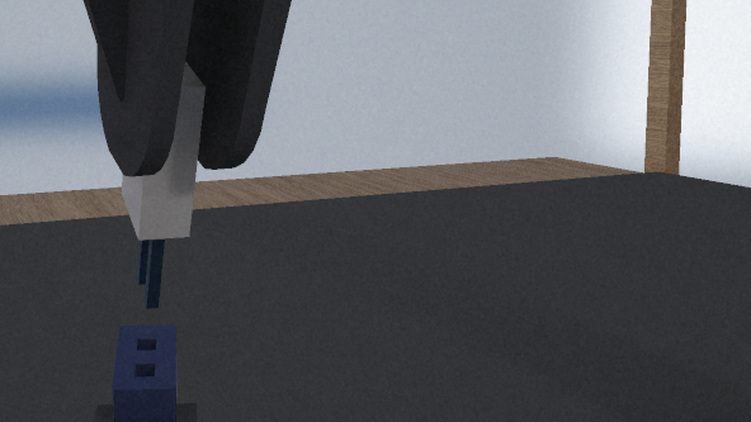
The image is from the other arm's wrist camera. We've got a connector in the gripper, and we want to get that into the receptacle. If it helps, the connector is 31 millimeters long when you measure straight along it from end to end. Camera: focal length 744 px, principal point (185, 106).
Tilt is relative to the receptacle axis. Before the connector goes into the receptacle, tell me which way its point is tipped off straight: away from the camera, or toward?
Away

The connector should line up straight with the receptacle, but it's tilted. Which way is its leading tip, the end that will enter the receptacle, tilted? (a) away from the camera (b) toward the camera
a

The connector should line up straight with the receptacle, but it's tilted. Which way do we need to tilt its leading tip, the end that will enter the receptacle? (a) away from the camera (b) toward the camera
b

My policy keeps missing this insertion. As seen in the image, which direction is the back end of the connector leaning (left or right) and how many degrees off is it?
Right, 5.8 degrees

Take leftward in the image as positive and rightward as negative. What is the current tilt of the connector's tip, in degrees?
5.8°

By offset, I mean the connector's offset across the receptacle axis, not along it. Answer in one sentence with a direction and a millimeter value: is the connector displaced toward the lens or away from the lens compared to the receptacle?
It is displaced 3.8 mm away from the lens.

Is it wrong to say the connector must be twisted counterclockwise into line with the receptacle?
Yes

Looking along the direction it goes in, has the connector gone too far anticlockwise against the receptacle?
Yes

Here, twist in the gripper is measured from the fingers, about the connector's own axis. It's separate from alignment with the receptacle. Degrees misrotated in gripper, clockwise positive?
+5.4°
